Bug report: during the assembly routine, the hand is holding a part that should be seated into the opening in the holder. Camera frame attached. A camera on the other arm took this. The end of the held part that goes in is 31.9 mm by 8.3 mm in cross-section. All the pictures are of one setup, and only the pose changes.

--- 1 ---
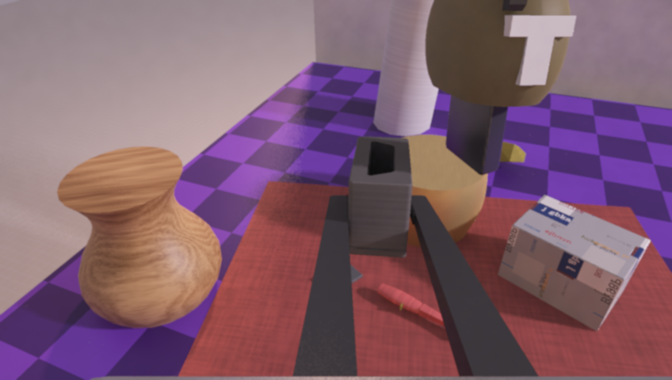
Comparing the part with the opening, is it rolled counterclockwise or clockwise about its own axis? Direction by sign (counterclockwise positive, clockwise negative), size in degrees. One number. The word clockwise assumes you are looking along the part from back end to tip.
14.7
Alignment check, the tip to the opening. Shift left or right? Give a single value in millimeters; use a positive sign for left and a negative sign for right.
31.7
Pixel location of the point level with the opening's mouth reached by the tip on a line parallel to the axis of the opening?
[471, 162]
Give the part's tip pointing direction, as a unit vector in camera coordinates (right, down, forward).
[-0.01, 0.92, 0.38]
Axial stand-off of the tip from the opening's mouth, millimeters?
1.1 mm

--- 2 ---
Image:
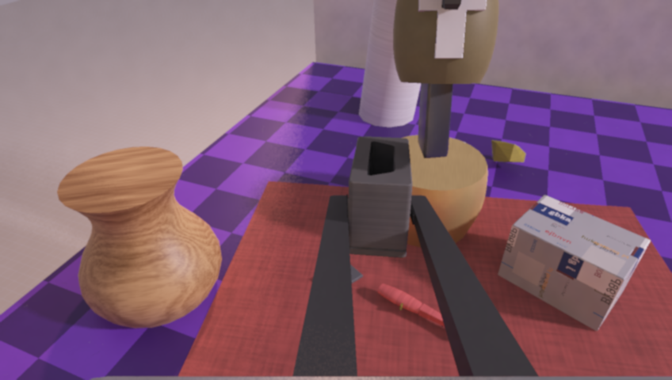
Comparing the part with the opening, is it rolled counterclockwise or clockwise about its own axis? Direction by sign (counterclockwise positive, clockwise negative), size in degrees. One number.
0.0
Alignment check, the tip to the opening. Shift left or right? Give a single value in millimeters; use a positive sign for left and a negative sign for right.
17.6
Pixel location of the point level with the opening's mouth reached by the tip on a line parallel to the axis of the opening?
[430, 160]
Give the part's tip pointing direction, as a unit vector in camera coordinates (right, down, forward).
[0.00, 0.96, 0.27]
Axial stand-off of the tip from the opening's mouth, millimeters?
4.0 mm

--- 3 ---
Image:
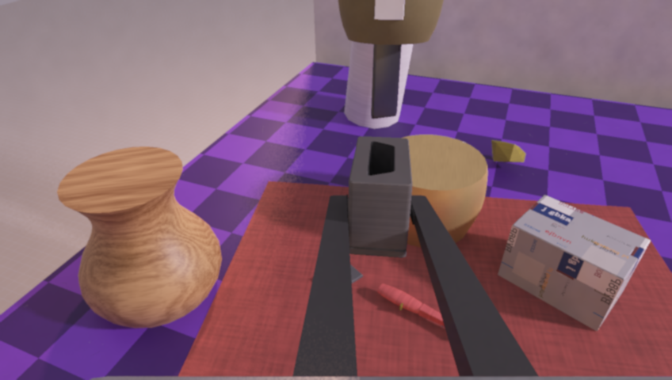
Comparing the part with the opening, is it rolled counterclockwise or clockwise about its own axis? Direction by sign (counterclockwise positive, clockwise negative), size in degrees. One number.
0.0
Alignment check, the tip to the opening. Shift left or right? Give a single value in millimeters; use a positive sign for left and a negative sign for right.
0.0
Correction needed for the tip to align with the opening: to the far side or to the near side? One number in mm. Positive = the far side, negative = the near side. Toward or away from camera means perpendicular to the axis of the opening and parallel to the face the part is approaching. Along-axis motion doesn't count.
0.0
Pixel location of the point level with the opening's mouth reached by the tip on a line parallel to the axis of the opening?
[381, 157]
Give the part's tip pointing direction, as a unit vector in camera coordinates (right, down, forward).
[0.00, 0.89, 0.45]
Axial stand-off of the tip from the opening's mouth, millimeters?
19.2 mm

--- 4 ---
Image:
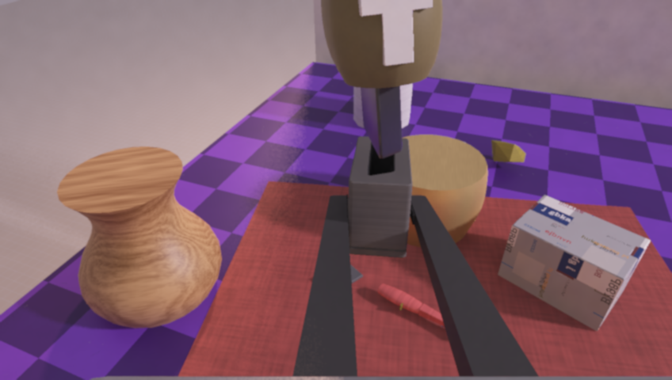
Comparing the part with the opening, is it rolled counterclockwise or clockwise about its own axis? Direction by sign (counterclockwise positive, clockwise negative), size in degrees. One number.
12.8
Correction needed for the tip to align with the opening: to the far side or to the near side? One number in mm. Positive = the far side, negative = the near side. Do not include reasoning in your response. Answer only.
7.5
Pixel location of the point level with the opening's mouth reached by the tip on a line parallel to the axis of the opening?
[381, 165]
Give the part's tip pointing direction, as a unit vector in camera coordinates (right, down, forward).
[0.10, 0.89, 0.44]
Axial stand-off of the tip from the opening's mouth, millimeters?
9.2 mm

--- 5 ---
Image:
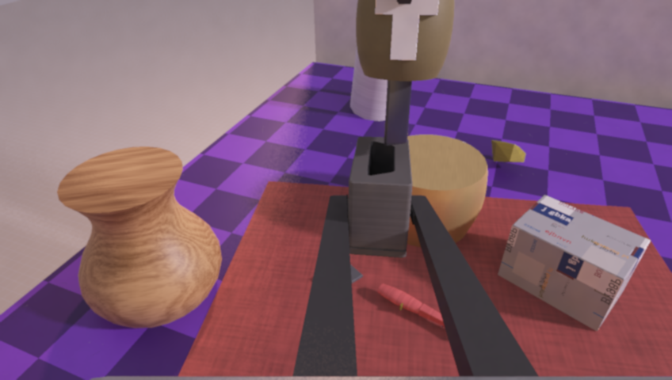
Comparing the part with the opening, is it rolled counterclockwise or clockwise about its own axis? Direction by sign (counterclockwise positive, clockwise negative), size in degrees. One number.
0.0
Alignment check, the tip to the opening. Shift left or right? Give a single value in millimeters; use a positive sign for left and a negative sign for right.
4.4
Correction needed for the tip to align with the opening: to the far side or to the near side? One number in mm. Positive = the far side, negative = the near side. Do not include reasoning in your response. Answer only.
-10.7
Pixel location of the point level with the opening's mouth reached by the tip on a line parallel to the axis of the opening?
[394, 147]
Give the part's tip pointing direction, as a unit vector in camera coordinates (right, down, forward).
[-0.01, 0.92, 0.40]
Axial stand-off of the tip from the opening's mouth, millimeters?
5.5 mm

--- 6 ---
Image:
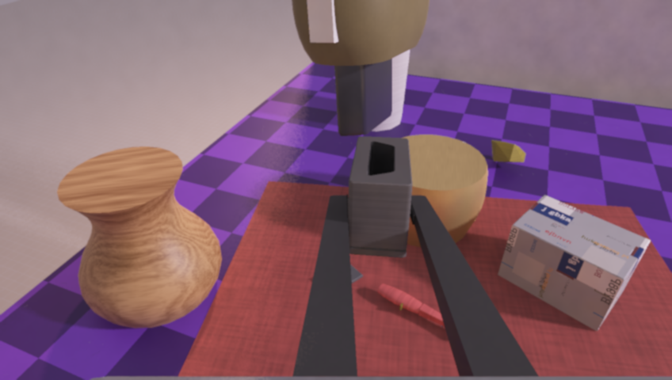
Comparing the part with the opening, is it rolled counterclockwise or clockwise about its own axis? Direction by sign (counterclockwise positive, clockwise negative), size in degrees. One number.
-20.7
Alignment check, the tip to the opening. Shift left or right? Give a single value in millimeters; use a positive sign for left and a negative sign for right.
-5.1
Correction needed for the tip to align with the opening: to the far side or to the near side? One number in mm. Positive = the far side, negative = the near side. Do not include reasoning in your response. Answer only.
3.6
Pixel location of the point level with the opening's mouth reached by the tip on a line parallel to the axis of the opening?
[367, 160]
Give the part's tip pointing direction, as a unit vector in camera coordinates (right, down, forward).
[0.06, 0.90, 0.43]
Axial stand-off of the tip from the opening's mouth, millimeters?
13.9 mm

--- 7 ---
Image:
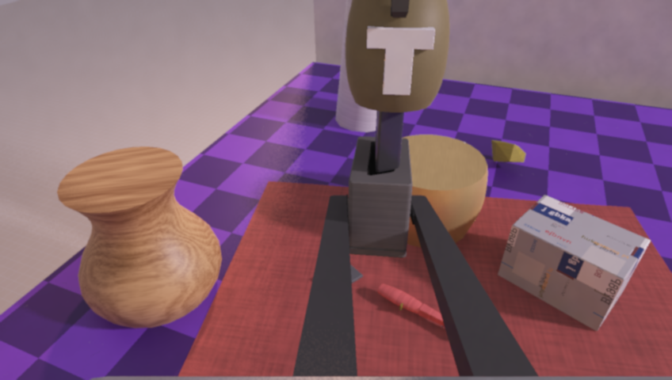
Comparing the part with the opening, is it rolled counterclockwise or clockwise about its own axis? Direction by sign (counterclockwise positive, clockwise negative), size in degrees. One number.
2.4
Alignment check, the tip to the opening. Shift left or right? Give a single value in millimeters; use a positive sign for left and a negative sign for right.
1.6
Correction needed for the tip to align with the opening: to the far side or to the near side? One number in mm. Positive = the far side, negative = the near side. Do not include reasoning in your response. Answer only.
-1.5
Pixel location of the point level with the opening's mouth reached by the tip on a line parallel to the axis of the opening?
[386, 155]
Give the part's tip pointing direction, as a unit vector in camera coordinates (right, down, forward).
[0.00, 0.88, 0.48]
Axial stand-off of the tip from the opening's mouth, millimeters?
0.7 mm

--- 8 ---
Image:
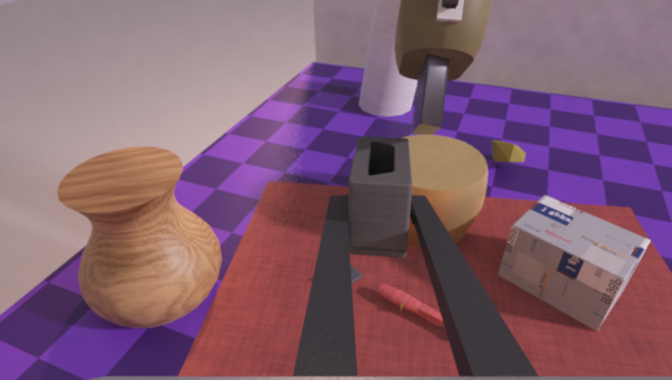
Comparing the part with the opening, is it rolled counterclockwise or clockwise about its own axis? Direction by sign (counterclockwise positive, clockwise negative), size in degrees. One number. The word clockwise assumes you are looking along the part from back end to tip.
0.8
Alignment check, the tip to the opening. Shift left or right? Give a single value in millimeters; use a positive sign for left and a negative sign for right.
15.3
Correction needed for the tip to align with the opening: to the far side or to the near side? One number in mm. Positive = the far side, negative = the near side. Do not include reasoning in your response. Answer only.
-12.0
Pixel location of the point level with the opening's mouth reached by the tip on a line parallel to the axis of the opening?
[424, 148]
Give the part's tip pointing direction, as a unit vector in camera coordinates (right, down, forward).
[-0.11, 0.99, 0.02]
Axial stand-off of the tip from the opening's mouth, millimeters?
7.2 mm
